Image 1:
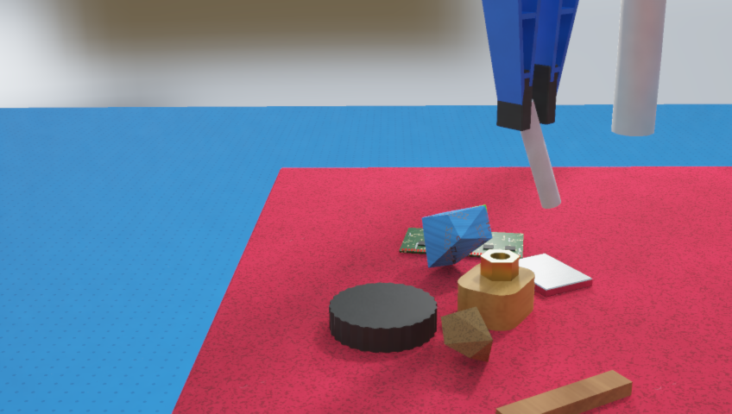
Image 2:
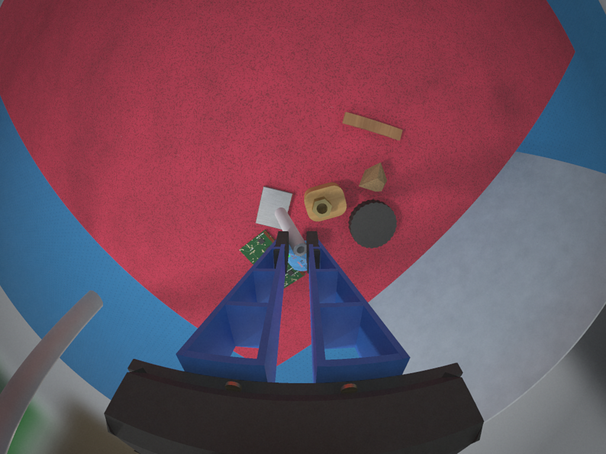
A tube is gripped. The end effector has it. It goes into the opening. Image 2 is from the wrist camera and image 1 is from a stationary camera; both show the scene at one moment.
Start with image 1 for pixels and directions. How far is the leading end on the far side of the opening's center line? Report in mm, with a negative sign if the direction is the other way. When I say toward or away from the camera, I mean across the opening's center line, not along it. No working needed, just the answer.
30.3
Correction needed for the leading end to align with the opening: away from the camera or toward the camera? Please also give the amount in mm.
30.3 mm toward
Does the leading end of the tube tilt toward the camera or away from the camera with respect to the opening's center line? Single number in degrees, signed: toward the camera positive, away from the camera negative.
-9
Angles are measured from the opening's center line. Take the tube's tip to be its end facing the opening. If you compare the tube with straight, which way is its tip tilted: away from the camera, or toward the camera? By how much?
Away from the camera, 9 degrees
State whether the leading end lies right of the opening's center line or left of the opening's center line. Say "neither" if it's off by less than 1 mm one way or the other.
right
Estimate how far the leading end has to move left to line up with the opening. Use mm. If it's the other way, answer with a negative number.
26.1
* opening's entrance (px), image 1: (500, 256)
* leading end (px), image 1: (551, 203)
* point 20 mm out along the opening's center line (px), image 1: (501, 221)
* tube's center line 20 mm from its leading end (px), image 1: (542, 172)
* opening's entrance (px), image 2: (322, 208)
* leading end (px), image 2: (280, 212)
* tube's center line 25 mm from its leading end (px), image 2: (287, 225)
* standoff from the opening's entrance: 21.1 mm
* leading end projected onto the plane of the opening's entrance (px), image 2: (282, 206)
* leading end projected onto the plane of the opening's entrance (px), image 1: (549, 239)
